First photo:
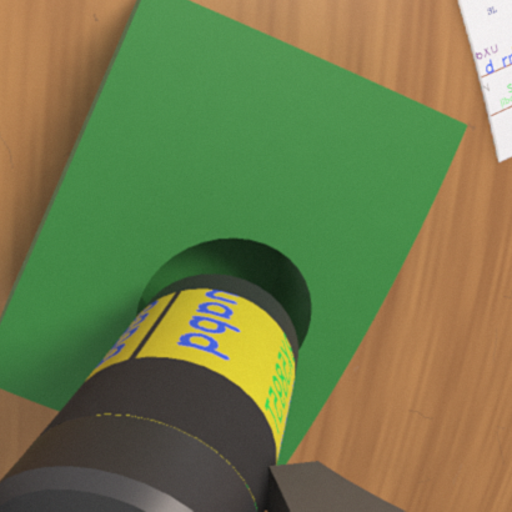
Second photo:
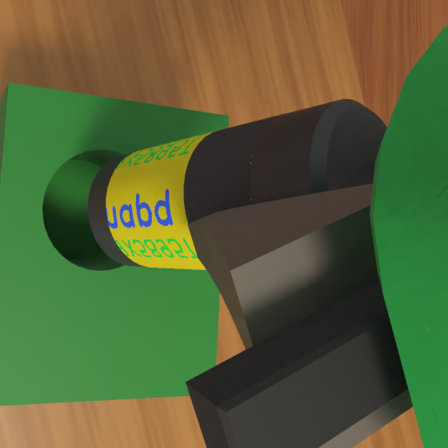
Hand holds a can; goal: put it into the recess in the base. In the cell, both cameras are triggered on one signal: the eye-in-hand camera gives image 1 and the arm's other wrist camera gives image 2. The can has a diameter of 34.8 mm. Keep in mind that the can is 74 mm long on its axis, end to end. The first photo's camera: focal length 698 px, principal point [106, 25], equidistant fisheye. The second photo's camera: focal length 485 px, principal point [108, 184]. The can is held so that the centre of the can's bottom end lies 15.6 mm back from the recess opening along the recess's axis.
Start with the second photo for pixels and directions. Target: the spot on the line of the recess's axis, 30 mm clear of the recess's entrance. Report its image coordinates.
[134, 210]
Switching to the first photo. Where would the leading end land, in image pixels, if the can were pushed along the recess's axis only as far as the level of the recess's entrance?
[208, 315]
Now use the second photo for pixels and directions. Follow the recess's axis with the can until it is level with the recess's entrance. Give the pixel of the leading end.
[114, 209]
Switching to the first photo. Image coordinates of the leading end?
[216, 346]
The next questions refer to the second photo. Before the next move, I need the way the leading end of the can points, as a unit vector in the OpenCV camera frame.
[-0.59, 0.11, 0.80]
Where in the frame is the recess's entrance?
[102, 209]
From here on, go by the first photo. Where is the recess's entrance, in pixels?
[225, 320]
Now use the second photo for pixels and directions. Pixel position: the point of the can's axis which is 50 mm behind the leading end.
[265, 196]
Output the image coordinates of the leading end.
[130, 210]
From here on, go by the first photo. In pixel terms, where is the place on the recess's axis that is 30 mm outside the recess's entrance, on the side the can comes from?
[245, 385]
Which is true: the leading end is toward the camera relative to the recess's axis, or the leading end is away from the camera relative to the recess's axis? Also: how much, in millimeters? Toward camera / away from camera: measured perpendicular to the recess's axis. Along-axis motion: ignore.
Toward, 2.5 mm
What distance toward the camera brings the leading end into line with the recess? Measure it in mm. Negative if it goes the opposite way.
-2.5
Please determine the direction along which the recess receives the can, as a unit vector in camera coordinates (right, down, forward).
[0.02, -0.03, 1.00]
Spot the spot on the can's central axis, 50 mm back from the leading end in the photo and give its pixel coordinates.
[150, 481]
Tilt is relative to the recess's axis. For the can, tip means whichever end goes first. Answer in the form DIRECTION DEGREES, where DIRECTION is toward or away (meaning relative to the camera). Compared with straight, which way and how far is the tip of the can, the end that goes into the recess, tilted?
away 7
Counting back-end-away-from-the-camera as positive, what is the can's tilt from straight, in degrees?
-7 degrees
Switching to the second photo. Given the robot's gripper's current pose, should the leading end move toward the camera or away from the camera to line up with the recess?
Toward
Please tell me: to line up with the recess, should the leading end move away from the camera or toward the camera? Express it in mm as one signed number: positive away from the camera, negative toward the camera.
-4.2
